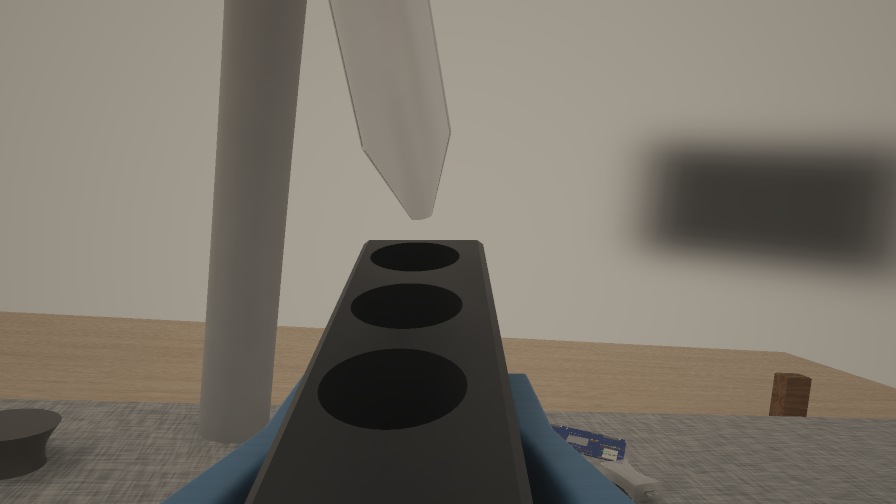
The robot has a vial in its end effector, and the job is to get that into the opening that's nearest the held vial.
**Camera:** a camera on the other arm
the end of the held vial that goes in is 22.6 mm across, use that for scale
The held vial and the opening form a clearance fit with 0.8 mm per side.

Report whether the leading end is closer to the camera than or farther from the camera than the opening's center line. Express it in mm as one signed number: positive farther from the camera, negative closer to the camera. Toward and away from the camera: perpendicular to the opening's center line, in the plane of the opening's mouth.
-2.0

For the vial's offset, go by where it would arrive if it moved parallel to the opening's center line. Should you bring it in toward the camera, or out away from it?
Out away from it

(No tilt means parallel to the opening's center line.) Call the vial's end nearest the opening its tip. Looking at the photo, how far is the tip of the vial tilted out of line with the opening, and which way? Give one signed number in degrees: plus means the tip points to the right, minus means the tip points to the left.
10°

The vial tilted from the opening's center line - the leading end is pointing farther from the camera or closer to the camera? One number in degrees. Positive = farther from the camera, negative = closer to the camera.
+3

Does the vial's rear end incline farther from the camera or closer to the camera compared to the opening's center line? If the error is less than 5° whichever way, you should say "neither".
neither

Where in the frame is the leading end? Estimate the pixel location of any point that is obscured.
[421, 216]

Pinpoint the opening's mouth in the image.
[415, 255]

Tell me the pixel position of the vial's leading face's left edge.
[410, 218]

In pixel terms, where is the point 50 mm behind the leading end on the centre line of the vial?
[381, 10]

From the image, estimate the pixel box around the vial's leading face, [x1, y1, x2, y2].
[410, 212, 432, 220]

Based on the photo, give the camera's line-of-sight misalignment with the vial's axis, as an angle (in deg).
72°

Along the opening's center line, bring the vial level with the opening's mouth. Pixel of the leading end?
[422, 258]

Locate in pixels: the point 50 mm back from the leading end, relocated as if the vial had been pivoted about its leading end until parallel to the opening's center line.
[418, 8]
